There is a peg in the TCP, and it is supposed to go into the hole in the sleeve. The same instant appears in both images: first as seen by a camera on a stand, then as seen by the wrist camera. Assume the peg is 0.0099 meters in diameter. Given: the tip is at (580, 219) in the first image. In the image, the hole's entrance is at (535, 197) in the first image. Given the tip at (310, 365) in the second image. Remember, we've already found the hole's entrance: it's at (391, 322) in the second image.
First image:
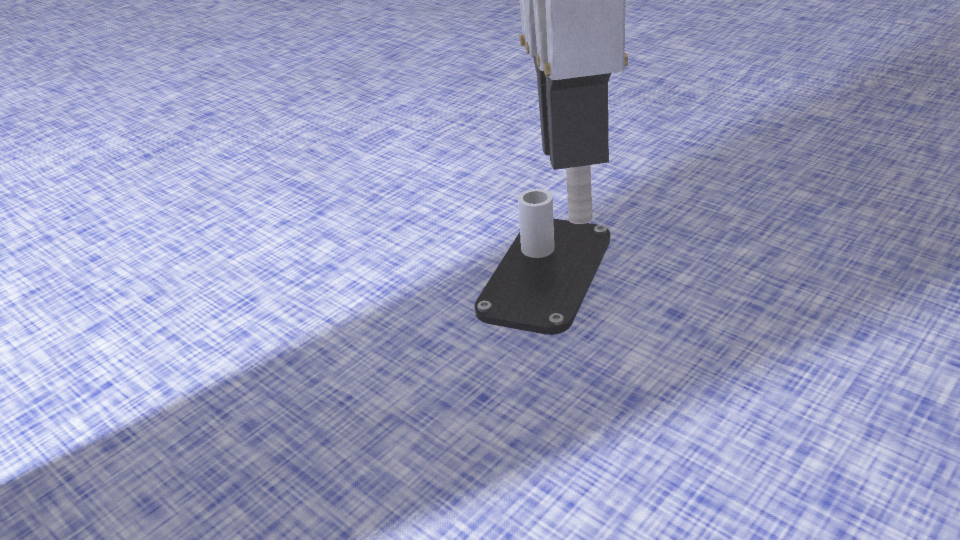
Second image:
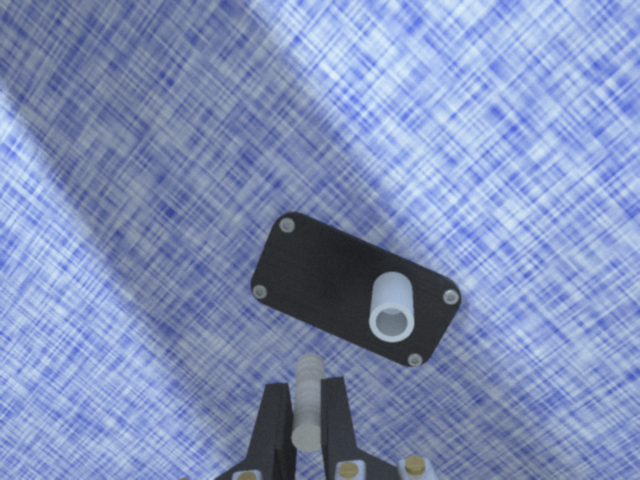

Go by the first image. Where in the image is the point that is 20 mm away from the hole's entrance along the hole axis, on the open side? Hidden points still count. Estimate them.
(533, 157)

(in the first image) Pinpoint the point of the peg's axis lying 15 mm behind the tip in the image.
(579, 185)

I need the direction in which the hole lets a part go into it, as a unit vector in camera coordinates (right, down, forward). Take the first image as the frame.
[0.08, 0.81, 0.58]

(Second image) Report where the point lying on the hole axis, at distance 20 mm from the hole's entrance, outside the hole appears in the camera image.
(390, 352)

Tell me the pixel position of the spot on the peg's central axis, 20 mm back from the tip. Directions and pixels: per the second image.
(309, 398)

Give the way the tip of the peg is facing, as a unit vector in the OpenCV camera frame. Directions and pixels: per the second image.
[0.00, -0.32, 0.95]

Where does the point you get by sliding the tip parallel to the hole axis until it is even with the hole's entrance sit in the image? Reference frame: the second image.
(312, 358)

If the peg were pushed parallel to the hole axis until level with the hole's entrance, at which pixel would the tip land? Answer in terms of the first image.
(580, 227)

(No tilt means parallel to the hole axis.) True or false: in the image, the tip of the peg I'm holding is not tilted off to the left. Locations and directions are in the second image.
False

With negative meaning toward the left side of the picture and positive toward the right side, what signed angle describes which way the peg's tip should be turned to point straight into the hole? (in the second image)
+8°

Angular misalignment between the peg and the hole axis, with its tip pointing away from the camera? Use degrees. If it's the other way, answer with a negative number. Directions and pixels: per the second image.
2

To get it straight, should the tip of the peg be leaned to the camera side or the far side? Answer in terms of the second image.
Lean it 2° to the camera side.

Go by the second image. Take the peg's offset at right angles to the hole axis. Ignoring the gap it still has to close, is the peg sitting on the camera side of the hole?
No

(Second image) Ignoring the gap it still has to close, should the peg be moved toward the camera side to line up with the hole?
Yes

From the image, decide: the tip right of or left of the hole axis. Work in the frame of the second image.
Left

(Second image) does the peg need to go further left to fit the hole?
no

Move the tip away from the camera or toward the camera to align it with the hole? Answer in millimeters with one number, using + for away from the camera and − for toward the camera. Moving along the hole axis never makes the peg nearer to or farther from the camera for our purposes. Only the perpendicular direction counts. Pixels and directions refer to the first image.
27
